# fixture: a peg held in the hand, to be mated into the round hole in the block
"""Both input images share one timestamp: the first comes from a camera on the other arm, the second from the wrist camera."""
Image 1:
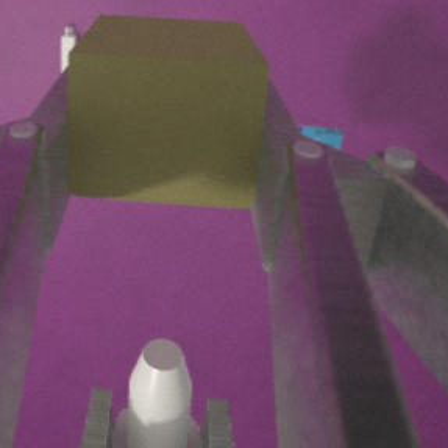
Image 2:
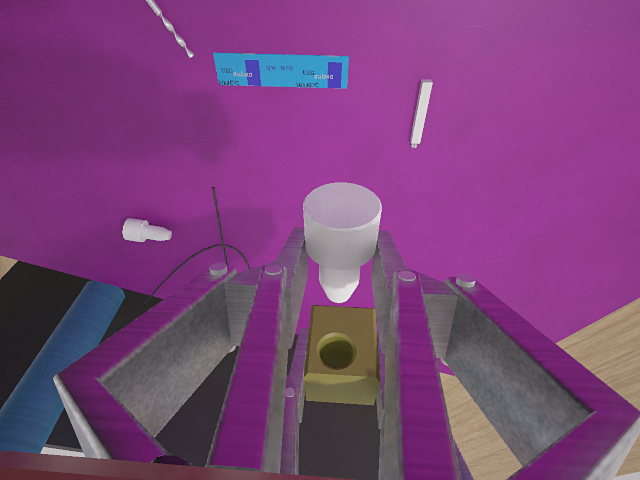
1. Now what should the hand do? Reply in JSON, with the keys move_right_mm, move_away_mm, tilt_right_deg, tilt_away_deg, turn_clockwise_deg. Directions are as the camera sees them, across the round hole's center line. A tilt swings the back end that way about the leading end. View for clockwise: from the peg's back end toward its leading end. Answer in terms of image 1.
{"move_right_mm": -0.1, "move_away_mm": 0.5, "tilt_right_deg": 0, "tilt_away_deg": 0, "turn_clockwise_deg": 0}
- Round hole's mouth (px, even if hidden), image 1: (174, 175)
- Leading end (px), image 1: (162, 354)
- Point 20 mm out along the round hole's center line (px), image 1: (169, 250)
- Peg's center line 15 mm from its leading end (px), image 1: (159, 400)
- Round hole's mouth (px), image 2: (336, 350)
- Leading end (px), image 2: (338, 292)
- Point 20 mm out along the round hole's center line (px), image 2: (337, 330)
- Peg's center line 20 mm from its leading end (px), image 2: (339, 260)
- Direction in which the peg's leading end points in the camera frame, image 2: [0.01, 0.73, 0.69]
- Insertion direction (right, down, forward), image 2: [0.01, 0.72, 0.69]
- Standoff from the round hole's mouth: 50.4 mm
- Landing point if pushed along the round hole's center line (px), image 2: (336, 351)
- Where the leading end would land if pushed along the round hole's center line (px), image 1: (174, 176)
